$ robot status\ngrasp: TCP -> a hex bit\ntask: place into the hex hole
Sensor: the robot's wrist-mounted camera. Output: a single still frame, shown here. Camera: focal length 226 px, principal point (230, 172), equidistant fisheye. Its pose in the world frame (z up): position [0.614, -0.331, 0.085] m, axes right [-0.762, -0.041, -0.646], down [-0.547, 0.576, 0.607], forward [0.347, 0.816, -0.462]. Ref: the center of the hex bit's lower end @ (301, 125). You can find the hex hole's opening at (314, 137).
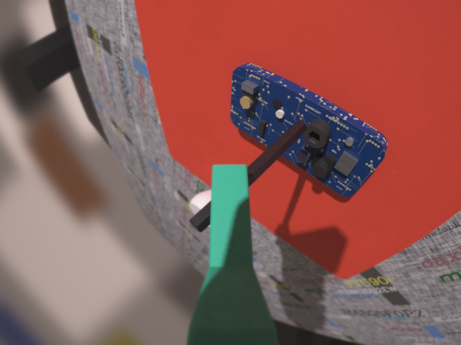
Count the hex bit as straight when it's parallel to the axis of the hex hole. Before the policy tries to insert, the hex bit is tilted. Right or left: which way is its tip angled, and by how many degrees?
Right, 2 degrees
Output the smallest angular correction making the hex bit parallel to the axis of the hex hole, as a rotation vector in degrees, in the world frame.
[4, -3, 0]
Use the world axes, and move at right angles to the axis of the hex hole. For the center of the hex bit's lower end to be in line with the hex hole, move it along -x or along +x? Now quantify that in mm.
5.0 mm -x
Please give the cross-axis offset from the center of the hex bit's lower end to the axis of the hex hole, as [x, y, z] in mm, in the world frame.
[-5.0, 8.9, 0.0]
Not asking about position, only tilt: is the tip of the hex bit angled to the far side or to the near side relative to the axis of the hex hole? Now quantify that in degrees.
4 deg to the near side
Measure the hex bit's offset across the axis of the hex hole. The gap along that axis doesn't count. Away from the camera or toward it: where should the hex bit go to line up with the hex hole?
Away from it
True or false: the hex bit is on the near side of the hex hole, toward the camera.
True
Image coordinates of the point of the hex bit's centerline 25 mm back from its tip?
(262, 163)
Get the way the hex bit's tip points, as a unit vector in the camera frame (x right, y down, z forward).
[0.69, -0.61, 0.39]
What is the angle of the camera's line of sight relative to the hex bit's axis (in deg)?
46
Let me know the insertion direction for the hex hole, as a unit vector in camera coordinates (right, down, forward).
[0.65, -0.61, 0.46]
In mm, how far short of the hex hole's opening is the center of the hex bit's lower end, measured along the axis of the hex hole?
7.7 mm
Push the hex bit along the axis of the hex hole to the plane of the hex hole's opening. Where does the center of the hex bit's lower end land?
(310, 116)
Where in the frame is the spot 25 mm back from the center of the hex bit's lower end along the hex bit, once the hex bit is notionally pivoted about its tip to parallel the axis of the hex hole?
(266, 162)
